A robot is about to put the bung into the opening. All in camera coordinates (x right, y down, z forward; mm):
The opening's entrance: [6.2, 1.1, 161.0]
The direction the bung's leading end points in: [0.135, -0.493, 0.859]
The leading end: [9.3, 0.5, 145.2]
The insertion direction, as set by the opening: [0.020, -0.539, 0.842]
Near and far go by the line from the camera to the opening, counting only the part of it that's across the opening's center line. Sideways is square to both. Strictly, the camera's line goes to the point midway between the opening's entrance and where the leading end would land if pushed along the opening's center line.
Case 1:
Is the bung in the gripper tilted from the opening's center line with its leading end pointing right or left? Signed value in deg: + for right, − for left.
6
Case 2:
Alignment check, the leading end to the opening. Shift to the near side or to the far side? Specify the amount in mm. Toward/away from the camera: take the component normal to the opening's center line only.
8.7 mm to the far side
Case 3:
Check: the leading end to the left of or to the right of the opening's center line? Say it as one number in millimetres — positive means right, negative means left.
3.9
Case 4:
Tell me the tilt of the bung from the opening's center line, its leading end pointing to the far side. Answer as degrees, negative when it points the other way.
3
